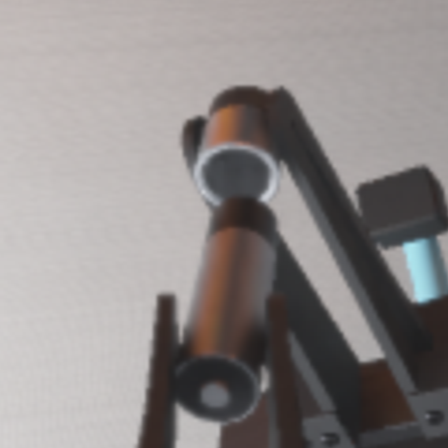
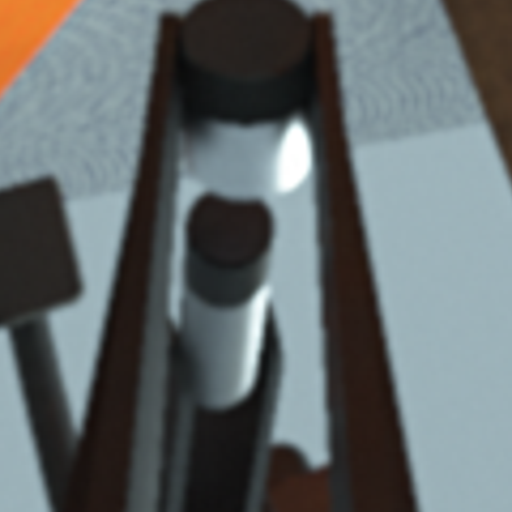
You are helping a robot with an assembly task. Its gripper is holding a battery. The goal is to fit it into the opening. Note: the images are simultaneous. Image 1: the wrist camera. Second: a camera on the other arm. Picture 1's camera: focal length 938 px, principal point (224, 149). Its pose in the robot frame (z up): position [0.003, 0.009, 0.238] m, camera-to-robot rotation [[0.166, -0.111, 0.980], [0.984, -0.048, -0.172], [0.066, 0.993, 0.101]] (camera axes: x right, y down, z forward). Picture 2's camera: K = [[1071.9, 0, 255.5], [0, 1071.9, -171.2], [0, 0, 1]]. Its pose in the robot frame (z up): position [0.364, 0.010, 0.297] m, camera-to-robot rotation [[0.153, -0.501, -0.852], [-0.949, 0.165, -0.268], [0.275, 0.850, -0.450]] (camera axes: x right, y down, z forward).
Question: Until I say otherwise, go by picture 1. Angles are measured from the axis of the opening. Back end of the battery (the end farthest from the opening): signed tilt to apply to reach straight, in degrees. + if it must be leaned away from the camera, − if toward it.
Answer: 9°

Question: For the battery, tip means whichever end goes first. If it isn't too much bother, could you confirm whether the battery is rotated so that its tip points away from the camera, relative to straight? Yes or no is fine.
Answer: Yes

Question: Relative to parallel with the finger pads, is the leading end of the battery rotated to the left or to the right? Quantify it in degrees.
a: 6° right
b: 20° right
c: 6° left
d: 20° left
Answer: a
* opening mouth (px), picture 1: (237, 178)
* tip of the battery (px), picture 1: (244, 225)
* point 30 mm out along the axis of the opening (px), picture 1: (221, 272)
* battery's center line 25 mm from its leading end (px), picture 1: (231, 297)
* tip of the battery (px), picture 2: (230, 224)
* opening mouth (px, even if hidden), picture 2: (246, 149)
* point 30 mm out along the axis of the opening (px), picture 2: (247, 276)
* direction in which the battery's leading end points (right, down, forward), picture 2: [0.07, -0.77, -0.64]
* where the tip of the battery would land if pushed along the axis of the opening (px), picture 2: (229, 156)
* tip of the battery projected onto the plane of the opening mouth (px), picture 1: (250, 179)
